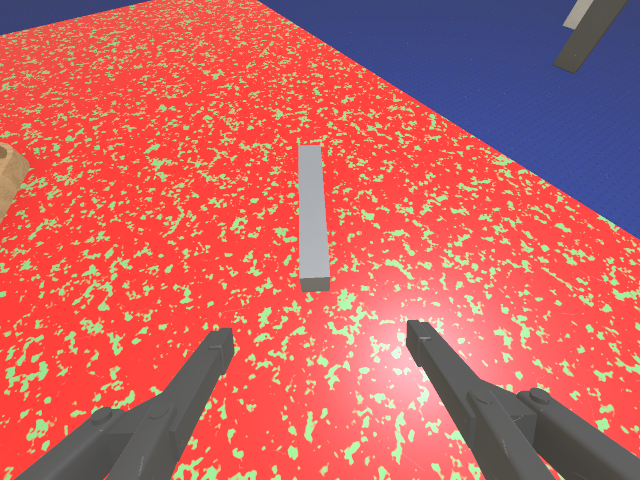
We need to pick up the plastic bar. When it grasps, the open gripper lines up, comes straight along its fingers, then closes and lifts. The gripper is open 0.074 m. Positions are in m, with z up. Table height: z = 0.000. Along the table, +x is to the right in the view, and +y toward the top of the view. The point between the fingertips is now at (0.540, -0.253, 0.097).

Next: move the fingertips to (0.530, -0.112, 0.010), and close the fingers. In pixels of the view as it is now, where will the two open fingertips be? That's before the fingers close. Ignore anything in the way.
(272, 210) and (349, 208)

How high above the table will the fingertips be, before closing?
0.010 m

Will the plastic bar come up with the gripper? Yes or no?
Yes
